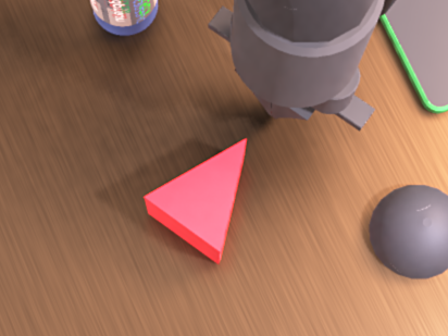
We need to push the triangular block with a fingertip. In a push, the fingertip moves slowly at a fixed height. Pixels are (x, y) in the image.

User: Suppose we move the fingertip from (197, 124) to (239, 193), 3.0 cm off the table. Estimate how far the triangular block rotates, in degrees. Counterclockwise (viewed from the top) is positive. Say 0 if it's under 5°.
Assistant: -50
